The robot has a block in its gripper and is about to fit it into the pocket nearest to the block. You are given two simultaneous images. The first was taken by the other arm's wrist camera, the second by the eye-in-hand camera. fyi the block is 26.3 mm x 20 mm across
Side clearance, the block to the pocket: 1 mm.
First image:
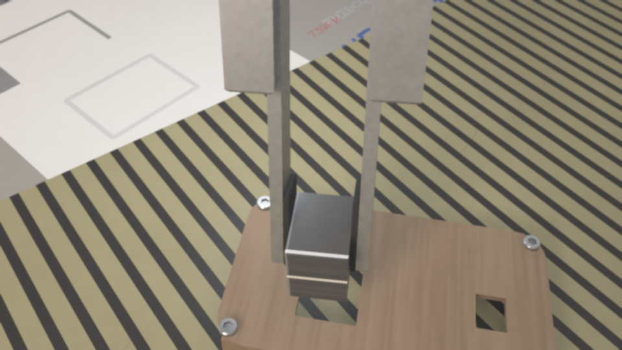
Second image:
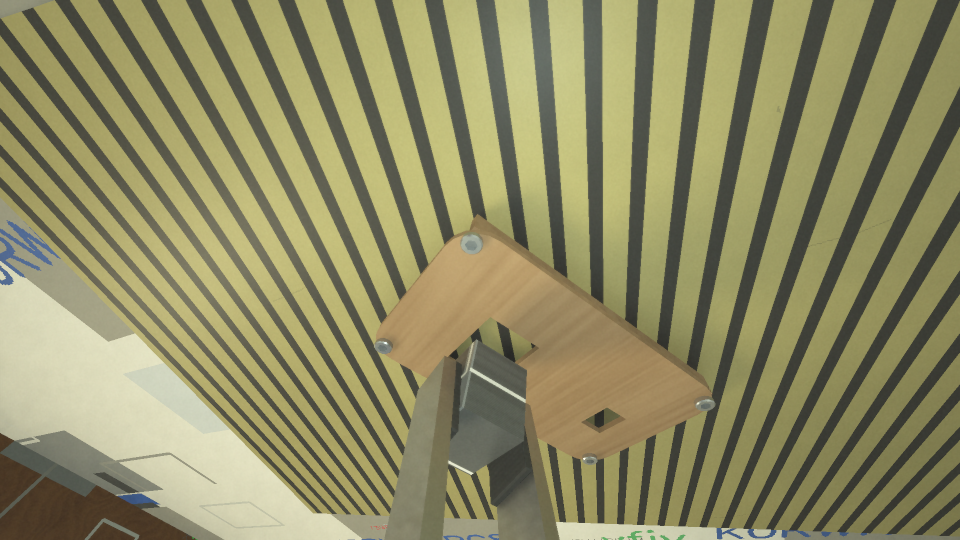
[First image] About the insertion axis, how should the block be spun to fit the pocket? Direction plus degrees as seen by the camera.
CW 2°
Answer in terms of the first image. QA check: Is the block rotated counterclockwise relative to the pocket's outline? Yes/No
Yes
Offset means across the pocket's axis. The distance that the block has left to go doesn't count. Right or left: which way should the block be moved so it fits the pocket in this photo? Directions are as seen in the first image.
right
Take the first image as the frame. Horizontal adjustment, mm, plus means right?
3.7 mm
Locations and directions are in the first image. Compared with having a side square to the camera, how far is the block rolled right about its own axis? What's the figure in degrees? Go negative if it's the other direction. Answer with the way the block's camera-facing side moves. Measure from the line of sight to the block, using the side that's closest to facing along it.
-8
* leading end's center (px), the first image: (322, 267)
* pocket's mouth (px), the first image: (331, 287)
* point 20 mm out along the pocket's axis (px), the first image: (333, 255)
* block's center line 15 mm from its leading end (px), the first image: (321, 241)
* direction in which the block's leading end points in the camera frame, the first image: [0.03, 0.68, 0.73]
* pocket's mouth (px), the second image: (490, 353)
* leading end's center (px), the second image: (479, 375)
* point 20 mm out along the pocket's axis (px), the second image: (485, 400)
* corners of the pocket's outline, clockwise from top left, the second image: (445, 359), (490, 317), (539, 348), (491, 385)
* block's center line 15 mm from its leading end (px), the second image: (471, 414)
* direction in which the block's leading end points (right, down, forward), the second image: [0.14, -0.54, 0.83]
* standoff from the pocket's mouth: 12.0 mm
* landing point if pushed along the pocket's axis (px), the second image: (482, 349)
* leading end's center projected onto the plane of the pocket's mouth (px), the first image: (321, 285)
